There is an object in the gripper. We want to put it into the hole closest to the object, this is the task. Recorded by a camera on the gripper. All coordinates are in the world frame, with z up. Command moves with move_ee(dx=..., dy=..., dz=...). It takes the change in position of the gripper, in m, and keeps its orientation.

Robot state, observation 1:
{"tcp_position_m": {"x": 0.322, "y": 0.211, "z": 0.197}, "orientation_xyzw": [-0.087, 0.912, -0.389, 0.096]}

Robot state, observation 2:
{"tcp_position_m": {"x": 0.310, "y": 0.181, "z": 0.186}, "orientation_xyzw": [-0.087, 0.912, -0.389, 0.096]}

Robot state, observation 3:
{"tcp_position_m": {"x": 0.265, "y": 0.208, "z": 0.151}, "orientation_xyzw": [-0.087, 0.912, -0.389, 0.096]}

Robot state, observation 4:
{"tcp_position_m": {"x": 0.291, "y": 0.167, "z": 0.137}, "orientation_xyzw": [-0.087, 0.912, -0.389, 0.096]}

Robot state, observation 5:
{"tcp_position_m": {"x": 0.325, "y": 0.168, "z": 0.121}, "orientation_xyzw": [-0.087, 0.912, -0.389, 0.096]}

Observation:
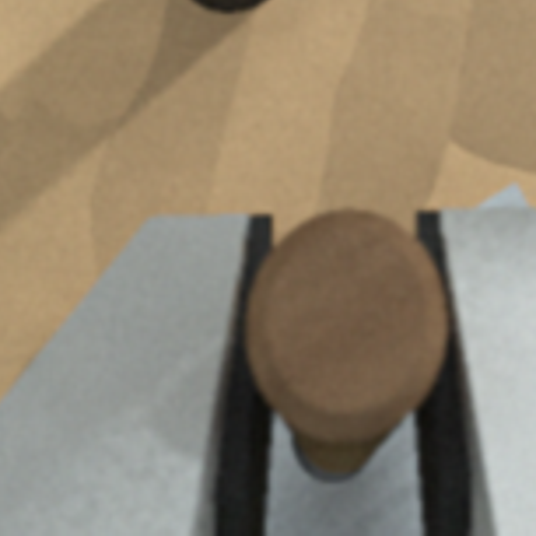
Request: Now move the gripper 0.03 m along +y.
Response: move_ee(dx=0.000, dy=0.030, dz=0.000)
